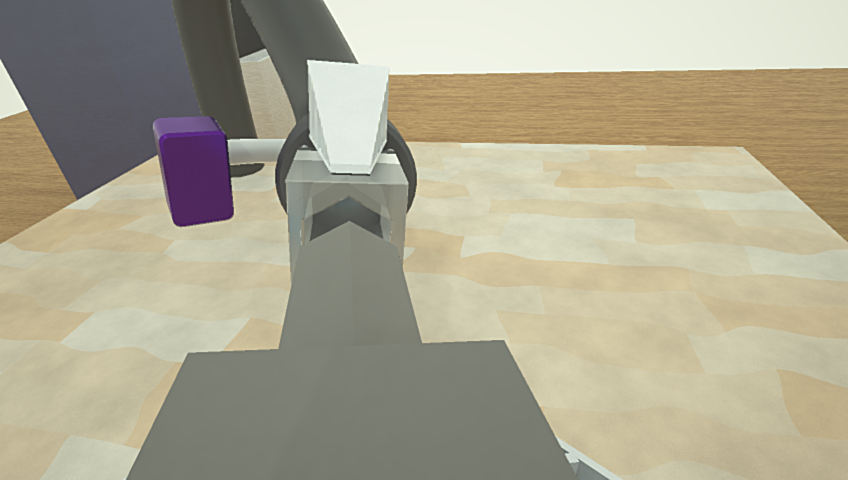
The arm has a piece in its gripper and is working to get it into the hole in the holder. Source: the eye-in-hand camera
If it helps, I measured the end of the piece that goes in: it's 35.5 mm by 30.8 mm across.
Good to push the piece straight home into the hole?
Yes. It's lined up and straight, so push it straight in.
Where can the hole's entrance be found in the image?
x=348, y=243
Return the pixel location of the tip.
x=348, y=270
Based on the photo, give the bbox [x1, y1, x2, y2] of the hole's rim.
[304, 200, 390, 283]
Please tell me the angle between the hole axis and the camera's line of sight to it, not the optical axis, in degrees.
25°
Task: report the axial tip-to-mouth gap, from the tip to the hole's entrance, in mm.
20 mm
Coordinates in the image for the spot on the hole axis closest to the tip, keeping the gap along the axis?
x=348, y=270
